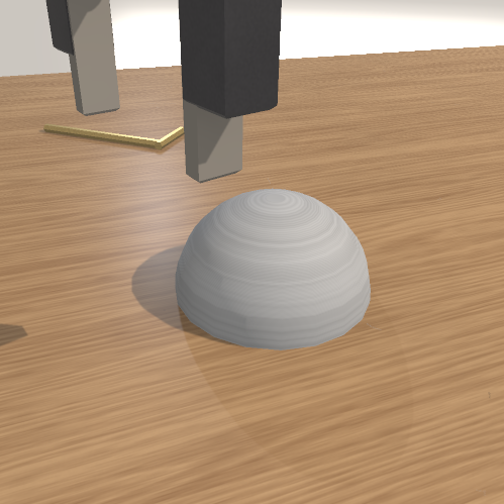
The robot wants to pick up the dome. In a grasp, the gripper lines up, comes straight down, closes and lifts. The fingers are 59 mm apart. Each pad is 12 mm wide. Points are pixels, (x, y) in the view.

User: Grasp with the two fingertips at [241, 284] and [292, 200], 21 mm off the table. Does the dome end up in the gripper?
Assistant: No.
